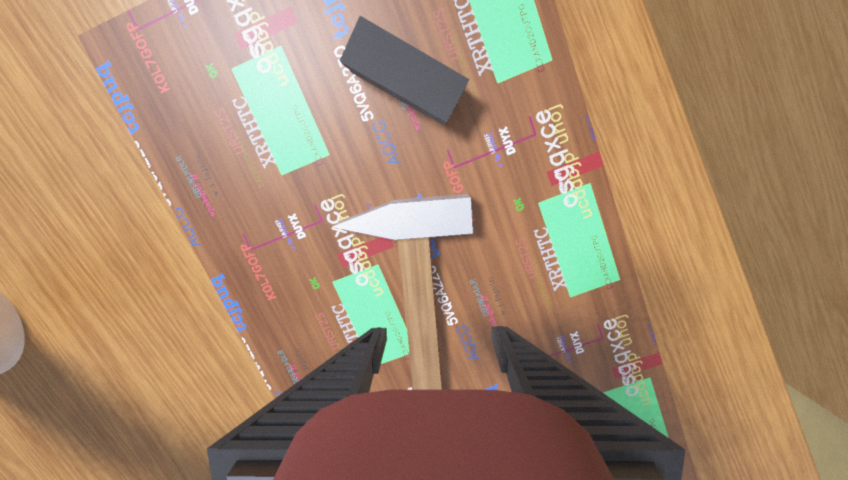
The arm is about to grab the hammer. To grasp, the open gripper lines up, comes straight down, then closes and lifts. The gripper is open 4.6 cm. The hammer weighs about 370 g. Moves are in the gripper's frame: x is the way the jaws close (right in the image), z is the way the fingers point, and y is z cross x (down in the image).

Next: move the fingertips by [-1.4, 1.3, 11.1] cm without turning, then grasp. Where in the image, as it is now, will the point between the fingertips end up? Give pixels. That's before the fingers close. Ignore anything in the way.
[419, 280]

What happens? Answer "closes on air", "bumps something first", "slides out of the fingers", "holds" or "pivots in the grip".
holds
